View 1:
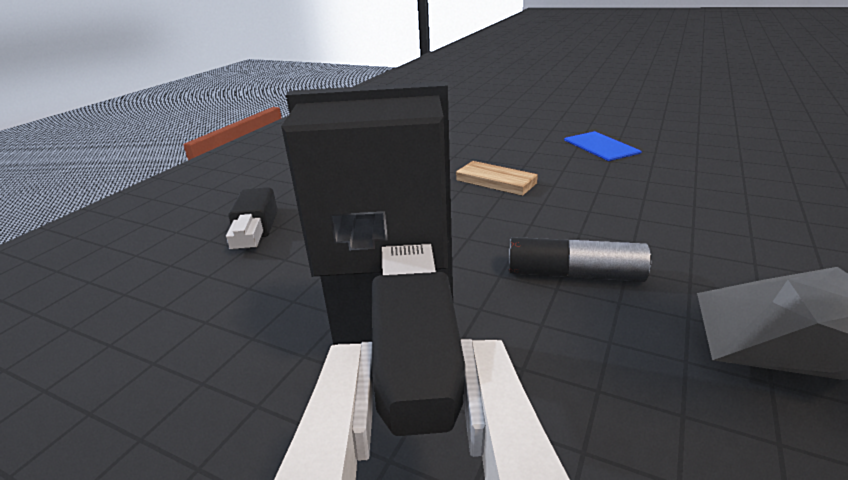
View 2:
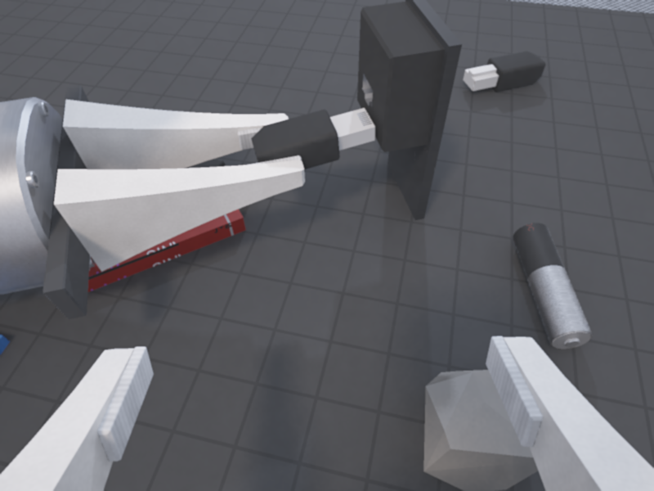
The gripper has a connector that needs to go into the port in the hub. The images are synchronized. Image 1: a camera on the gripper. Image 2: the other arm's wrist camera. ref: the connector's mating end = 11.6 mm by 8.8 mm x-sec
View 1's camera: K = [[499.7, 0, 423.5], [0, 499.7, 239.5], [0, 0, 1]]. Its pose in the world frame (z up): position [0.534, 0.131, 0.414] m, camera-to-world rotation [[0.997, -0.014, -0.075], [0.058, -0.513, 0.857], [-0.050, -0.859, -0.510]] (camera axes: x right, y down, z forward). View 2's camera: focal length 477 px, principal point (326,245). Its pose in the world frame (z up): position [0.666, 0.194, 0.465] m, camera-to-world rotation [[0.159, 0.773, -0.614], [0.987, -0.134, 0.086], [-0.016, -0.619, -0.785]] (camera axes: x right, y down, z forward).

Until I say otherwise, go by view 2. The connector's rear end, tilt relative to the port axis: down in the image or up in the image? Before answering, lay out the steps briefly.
Tip at (370,123)
30 mm back along its center line: (295,144)
If it were straight, that would be at (293,137)
The difference has a component of 7.8 px down in the image
At about 2.72 px/mm, that's 7.8 / 2.72 = 2.9 mm
Its rear end leans asin(2.9 / 30) = 6° that way, so its tip points up in the image
Answer: Down
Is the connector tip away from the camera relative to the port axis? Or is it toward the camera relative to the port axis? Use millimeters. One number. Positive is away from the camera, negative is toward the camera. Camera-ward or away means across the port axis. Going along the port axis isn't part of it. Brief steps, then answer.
View 2: tip at (370,123), port at (367,90)
View 1: tip at (406,256), port at (359,227)
Let g be the gap along the axis, d the offset away from view 2's camera, and s the offset downward in view 2
s ≈ 12.5 mm
In view 2 it looks 0.7 mm out along the axis: 0.96 g + 0.27 d - 0.01 s = 0.7
In view 1 it looks 12.4 mm across the axis (right is positive): -0.62 d + 0.79 s = 12.4
Solving: g = 2.0 mm, d = -4.1 mm
Answer: -4.1
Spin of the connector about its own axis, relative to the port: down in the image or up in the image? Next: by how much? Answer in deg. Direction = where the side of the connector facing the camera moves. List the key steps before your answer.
Across its tip, its midline runs from (370,114) to (370,132)
Matched to the port, that would run from (369,114) to (370,132)
So it's rolled about 2° down in the image
Answer: Down, 2°
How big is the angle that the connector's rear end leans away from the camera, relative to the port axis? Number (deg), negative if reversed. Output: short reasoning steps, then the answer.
If it were straight, the connector would be seen about 74° from end-on
It's seen about 75° from end-on
Its rear end leans 75 - 74 = 1° away from the camera, so its tip points toward the camera
Answer: 1
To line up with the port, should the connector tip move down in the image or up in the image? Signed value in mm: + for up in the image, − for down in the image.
12.5
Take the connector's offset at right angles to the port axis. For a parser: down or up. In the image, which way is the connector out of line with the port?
down
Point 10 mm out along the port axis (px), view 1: (355,249)
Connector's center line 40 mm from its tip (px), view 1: (419,391)
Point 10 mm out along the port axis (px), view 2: (342,94)
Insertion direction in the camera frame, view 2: [0.97, -0.20, 0.14]
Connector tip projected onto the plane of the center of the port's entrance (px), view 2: (374,123)
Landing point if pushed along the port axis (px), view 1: (406,251)
